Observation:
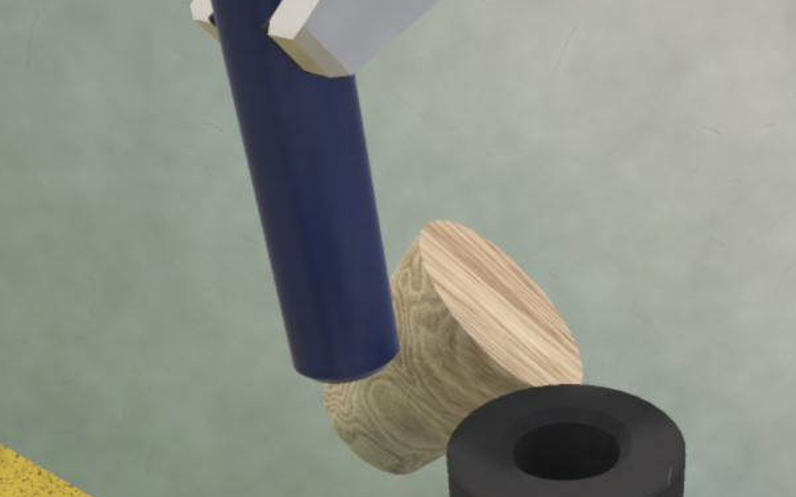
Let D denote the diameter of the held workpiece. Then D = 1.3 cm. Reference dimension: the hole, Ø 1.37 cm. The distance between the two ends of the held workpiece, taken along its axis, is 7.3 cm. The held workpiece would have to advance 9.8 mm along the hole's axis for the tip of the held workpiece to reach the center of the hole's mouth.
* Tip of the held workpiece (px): (349, 363)
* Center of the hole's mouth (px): (566, 441)
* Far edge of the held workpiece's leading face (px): (352, 345)
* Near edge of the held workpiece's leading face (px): (345, 383)
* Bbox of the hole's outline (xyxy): [512, 413, 620, 472]
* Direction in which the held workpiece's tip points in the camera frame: [0.05, 0.91, 0.41]
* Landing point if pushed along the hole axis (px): (357, 430)
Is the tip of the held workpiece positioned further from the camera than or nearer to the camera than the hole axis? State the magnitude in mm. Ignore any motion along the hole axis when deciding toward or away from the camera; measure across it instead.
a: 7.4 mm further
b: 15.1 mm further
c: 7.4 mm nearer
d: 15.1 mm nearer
a
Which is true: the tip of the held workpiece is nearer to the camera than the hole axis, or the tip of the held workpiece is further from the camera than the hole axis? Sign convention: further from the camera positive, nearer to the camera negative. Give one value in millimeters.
7.4
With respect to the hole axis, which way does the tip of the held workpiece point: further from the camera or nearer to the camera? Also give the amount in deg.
Further, 0.1°
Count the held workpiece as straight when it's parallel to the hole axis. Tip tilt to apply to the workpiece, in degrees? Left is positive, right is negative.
+3.2°
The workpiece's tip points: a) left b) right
b
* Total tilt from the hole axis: 3.2°
